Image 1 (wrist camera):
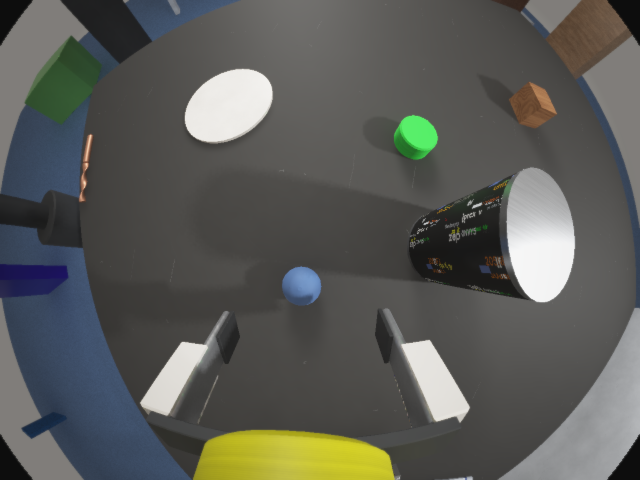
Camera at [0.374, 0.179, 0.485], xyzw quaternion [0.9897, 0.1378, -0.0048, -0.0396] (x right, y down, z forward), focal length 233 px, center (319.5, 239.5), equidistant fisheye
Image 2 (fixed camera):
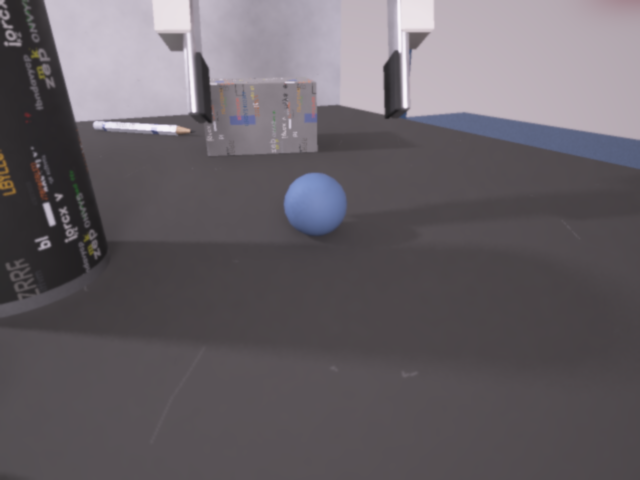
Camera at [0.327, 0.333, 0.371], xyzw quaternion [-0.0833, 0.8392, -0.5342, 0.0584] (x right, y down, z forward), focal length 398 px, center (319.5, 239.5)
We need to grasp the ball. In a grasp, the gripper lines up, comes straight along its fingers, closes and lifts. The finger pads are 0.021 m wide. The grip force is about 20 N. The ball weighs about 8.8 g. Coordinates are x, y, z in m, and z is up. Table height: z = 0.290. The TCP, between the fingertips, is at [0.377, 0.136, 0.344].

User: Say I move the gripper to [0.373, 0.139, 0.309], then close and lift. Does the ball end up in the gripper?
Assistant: No

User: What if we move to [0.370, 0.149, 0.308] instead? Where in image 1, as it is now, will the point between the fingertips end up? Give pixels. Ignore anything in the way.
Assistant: [303, 294]

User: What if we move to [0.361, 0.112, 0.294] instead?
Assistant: [282, 329]

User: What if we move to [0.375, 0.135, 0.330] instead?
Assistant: [303, 319]
